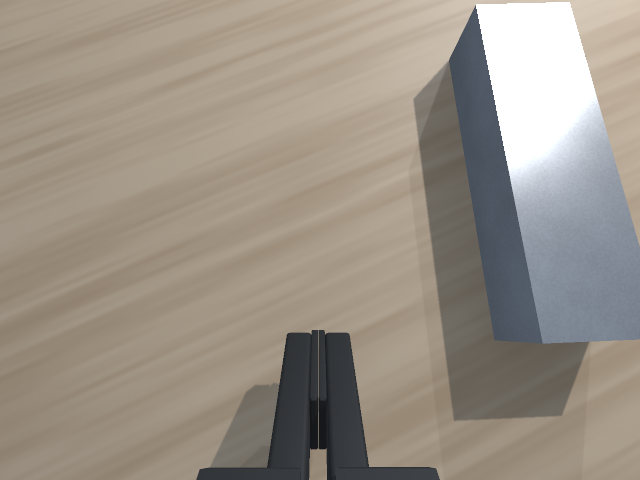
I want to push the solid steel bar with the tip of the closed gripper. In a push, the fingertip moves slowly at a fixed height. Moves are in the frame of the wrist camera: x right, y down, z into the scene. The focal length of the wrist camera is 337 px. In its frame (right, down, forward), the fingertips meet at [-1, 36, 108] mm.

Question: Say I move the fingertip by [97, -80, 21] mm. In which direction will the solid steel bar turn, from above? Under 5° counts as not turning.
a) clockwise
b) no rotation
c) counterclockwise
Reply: b

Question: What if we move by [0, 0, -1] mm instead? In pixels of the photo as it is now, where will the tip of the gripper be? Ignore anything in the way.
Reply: [318, 352]
